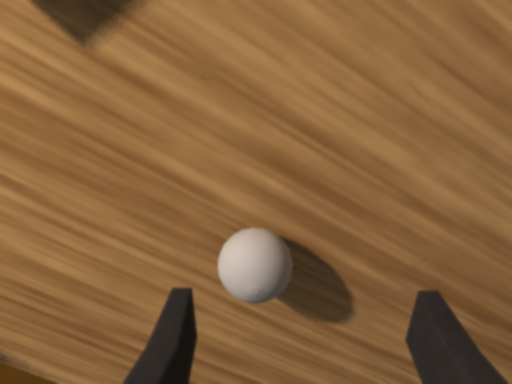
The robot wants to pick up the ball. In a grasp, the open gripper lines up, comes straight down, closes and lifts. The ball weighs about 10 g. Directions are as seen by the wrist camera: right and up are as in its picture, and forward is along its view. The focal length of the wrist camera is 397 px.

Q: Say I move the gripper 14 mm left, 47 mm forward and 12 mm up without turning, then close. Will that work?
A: No.

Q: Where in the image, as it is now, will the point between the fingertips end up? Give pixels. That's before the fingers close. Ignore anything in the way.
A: [249, 243]
